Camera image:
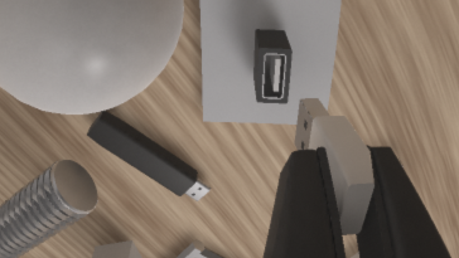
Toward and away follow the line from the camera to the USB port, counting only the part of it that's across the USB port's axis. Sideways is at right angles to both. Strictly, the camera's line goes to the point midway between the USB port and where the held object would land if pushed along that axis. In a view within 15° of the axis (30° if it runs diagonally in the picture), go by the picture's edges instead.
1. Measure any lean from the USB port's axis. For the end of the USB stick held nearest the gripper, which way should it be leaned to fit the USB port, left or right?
left
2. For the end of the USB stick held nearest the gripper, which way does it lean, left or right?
right
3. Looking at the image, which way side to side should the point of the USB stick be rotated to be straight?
Right
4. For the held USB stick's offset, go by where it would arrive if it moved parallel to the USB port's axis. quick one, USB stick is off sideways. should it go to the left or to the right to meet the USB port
to the left
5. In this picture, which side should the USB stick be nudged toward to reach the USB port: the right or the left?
It should be nudged toward the left.
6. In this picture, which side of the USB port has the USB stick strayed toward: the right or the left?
It has strayed toward the right.
